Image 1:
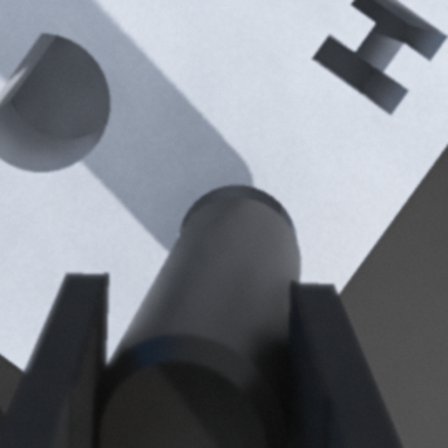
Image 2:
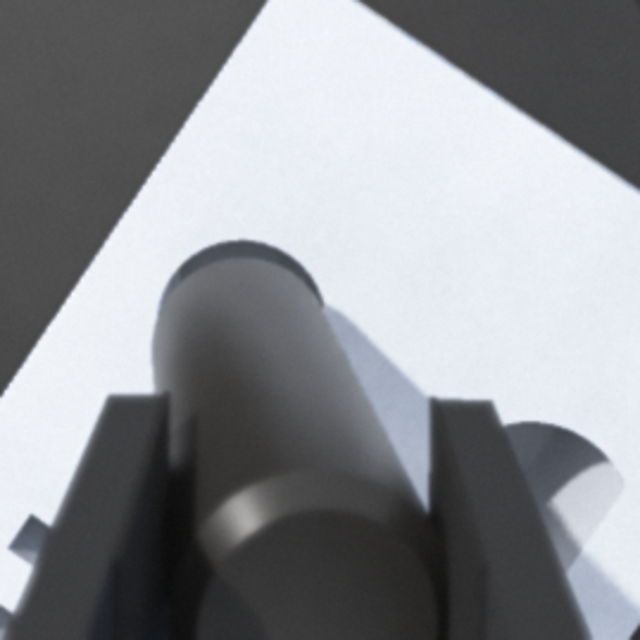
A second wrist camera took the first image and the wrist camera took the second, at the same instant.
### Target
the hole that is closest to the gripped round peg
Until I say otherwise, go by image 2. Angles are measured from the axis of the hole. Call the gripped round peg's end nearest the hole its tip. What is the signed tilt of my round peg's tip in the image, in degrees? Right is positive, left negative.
-8°

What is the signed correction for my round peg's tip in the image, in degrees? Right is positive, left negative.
8°

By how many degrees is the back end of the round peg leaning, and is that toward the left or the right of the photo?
8°, toward the right.
